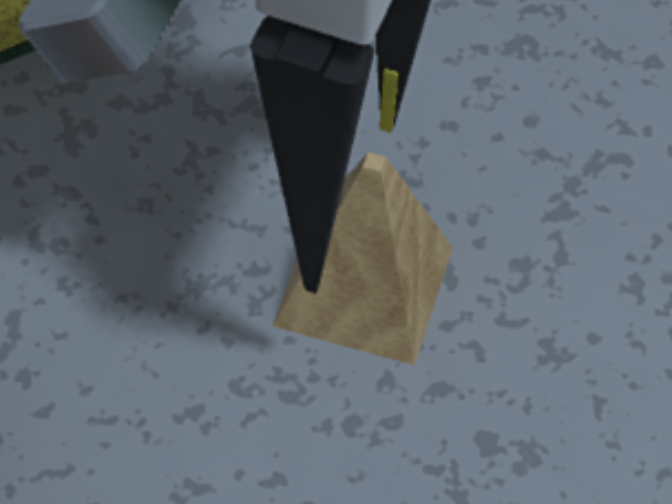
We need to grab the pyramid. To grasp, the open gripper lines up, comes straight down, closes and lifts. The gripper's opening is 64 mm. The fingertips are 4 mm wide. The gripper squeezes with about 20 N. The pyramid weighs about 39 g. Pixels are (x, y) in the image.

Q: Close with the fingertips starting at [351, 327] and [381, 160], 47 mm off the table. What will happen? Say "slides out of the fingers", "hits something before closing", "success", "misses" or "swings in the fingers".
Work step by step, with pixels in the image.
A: Way in: clear.
The fingers overlap it by 22 mm from their tips.
Width at the pads: 19 mm
Once gripped, the pads press on it about 20° from head-on.
Weight: about 39 g
Center of mass: [366, 254], 1 mm horizontally from the middle of where it's gripped
The pads can hold that.
Answer: success
